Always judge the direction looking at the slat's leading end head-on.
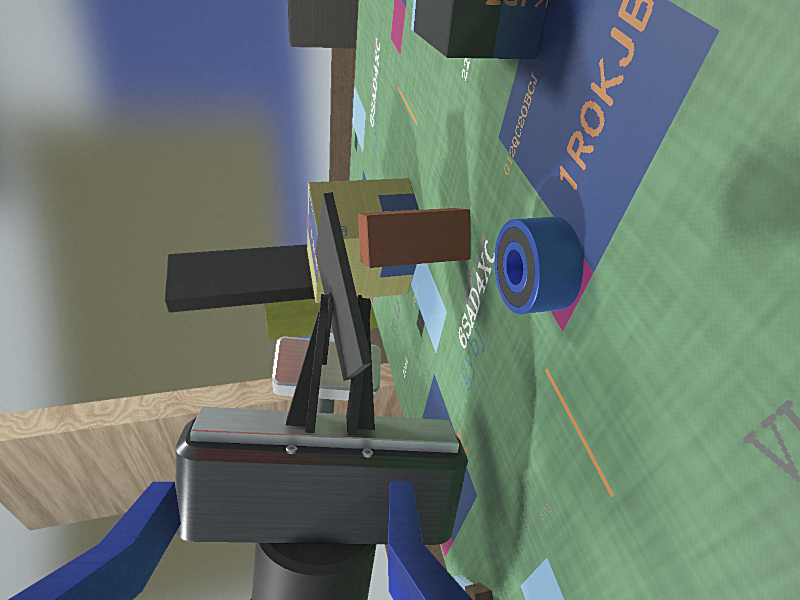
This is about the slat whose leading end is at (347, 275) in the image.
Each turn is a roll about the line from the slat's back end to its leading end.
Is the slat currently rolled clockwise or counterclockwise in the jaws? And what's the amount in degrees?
counterclockwise, 16.9°

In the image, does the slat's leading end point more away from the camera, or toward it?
toward

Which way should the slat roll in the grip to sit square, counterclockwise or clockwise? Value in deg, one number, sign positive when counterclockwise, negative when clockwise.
-16.9
